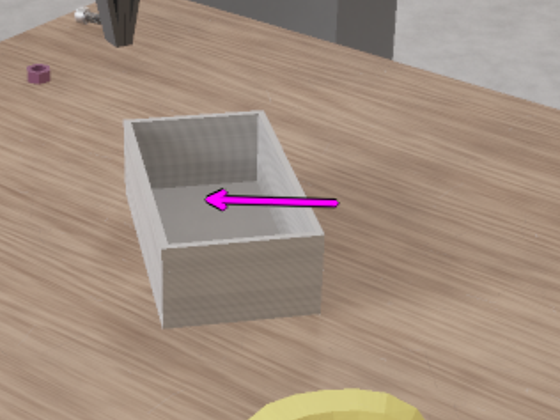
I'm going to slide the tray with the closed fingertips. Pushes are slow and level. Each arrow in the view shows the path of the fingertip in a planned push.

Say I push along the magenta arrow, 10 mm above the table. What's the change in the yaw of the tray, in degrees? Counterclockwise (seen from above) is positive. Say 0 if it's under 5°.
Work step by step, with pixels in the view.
The push goes from (335, 203) to (209, 199).
In the view, it goes mostly left.
The center of mass is at (216, 221). Projected to the push's height, it's at (216, 233).
The push's line passes above the center of mass.
Pushing left, above the center of mass, turns it counterclockwise.
Answer: 30
